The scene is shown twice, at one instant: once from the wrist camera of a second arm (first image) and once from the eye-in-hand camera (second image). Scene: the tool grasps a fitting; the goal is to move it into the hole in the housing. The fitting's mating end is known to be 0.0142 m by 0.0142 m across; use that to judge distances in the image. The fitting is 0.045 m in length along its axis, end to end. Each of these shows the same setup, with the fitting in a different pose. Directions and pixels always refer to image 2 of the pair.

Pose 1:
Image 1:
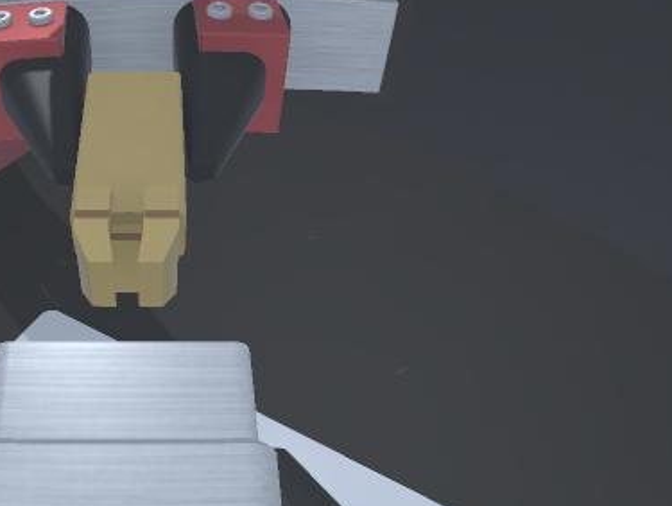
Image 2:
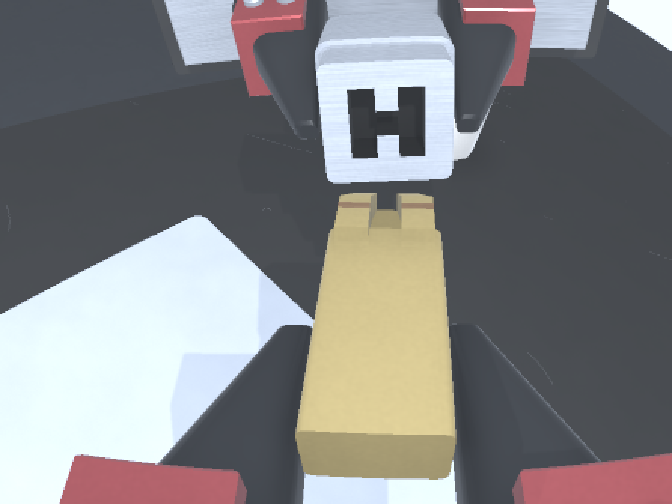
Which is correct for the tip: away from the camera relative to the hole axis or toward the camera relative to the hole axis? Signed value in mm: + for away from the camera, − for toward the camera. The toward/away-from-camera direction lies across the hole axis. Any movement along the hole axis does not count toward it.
+7.7

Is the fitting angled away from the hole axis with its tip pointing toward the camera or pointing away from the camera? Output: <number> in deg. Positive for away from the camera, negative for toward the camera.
-2

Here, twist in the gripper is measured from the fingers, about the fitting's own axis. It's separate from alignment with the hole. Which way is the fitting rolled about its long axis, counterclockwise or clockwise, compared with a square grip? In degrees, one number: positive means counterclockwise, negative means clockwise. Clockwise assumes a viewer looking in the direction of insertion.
0

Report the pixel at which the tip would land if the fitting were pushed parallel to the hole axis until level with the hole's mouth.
(385, 159)

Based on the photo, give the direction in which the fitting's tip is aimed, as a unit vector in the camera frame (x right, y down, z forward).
[0.04, -0.59, 0.81]

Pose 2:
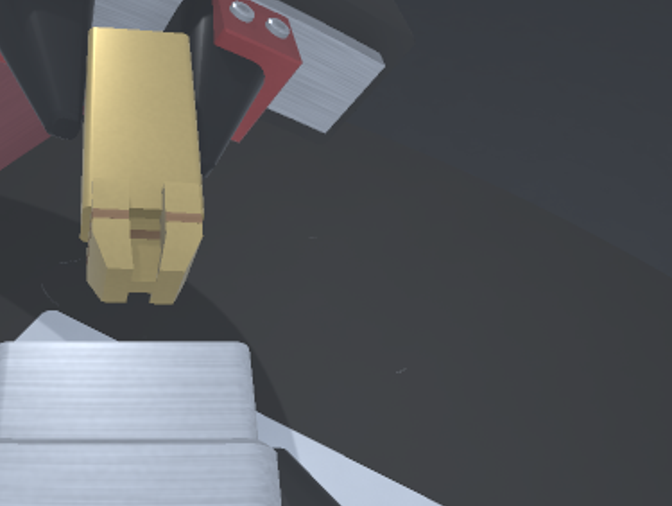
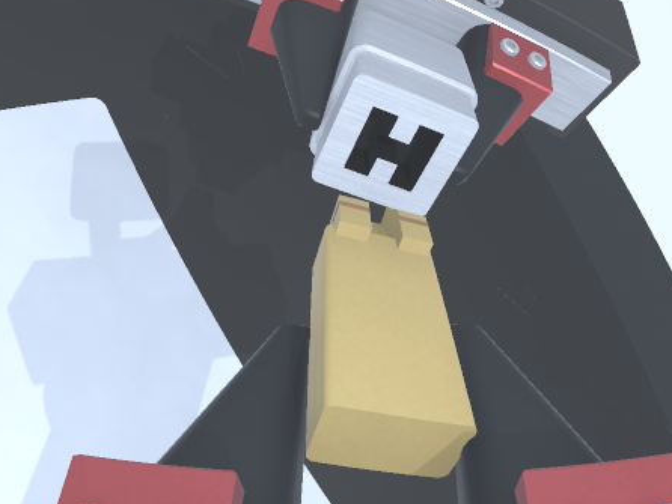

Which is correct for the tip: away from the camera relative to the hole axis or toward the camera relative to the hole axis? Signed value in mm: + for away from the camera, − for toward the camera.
+3.7

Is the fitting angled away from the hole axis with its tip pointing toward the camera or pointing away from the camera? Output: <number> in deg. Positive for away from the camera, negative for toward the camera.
+9

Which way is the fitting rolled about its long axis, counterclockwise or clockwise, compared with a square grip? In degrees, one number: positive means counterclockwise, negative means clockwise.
-18

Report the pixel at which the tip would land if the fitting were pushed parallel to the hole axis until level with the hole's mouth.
(369, 167)

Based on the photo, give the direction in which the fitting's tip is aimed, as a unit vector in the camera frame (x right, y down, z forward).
[-0.07, -0.51, 0.86]

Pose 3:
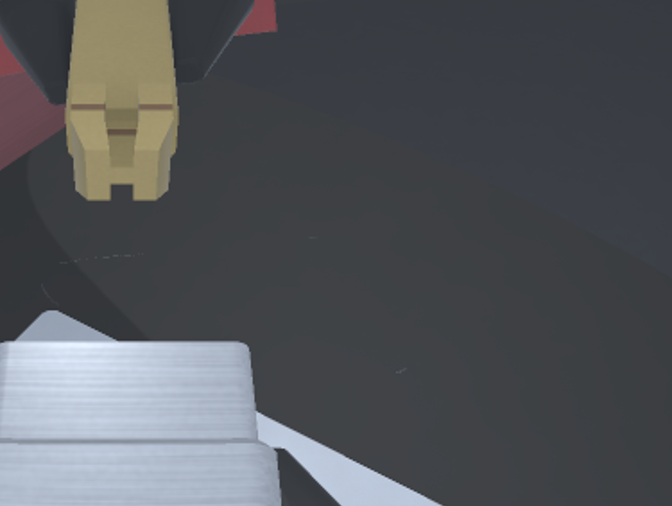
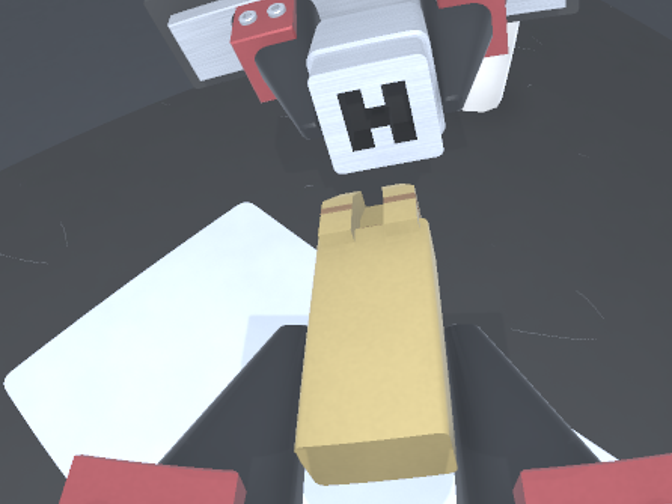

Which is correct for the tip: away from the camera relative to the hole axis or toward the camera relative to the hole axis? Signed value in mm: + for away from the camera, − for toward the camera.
-0.2

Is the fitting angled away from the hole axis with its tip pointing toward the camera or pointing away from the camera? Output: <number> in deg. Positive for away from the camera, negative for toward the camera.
0

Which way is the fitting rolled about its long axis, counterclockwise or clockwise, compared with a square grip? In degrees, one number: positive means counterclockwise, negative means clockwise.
+12

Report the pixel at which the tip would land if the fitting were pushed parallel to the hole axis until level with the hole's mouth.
(377, 116)

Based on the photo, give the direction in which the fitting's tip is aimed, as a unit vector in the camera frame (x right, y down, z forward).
[0.00, -0.63, 0.78]

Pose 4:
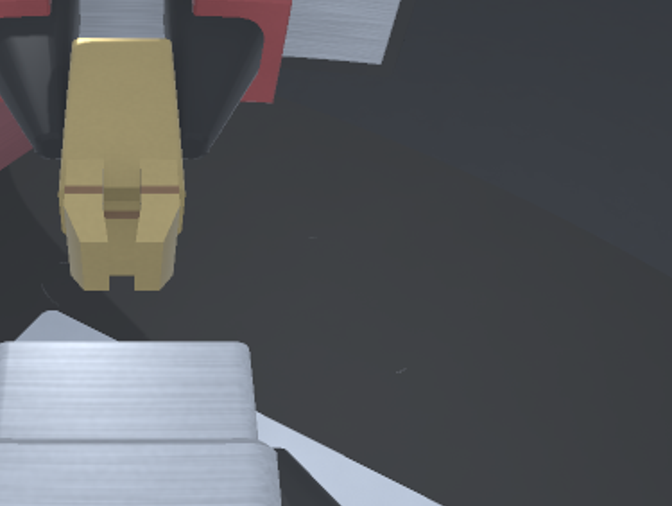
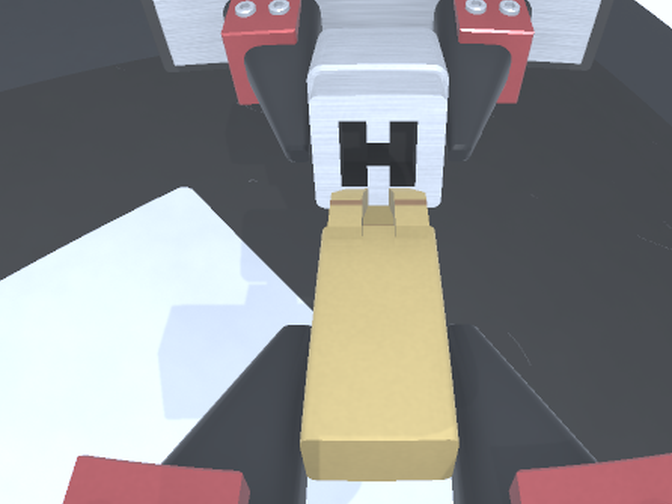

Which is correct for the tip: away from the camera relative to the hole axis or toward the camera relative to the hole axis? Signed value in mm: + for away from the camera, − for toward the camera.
0.0

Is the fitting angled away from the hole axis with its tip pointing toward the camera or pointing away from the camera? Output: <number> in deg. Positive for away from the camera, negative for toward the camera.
0

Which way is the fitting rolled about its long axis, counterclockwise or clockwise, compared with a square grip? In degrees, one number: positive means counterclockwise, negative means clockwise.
0

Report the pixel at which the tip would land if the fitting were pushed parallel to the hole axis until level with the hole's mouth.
(378, 154)

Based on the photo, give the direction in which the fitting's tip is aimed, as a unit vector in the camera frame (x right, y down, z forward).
[0.00, -0.63, 0.78]
